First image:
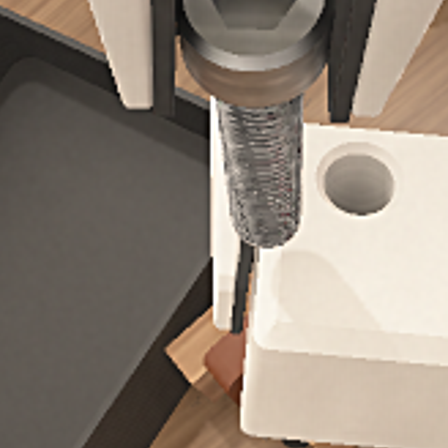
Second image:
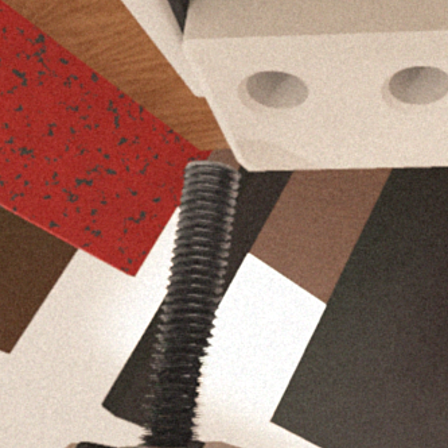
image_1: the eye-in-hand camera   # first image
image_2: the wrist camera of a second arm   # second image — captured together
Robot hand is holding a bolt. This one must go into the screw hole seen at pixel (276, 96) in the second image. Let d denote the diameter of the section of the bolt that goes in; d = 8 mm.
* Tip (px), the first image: (266,216)
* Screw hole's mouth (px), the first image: (360,179)
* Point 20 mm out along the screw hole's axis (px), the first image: (387,77)
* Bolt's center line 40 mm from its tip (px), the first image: (255,30)
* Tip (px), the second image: (213,169)
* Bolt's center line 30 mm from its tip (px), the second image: (179,379)
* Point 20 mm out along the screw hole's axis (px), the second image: (264,229)
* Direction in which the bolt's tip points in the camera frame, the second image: [0.08, -0.96, 0.29]
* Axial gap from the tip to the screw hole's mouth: 6 mm
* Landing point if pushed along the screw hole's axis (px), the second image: (218,137)
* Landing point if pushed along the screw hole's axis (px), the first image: (262,241)
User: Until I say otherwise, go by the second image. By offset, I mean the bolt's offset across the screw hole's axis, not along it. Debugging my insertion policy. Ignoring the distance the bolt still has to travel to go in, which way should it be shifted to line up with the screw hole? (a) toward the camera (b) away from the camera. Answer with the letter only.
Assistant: a
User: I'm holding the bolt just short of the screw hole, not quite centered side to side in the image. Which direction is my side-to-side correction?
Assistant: Rightward.
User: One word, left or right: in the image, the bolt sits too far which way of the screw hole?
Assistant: left
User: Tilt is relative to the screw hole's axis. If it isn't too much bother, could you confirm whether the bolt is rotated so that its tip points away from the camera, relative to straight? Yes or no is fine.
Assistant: No
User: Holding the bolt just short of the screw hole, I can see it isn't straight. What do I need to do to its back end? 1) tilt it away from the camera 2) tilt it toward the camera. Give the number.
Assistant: 2
